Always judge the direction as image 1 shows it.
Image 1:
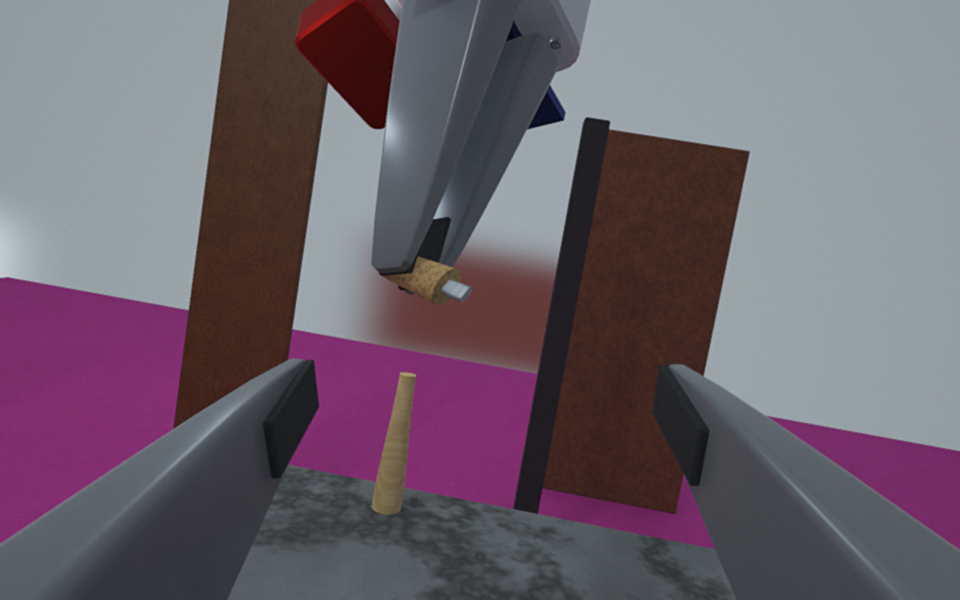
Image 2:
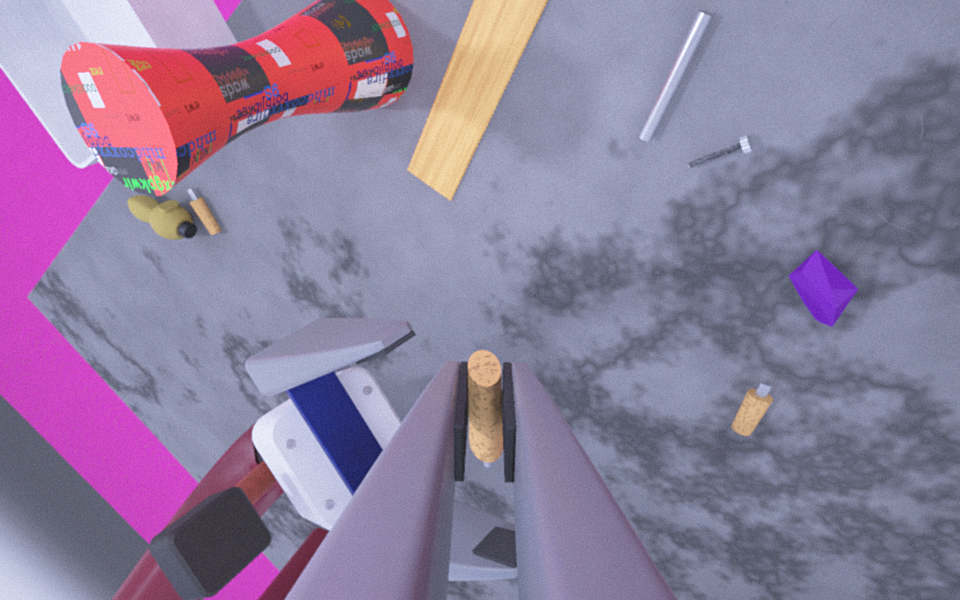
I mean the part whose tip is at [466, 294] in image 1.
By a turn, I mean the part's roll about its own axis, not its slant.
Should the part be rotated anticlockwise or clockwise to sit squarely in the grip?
Anticlockwise
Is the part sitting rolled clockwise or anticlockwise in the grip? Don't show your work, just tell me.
Clockwise
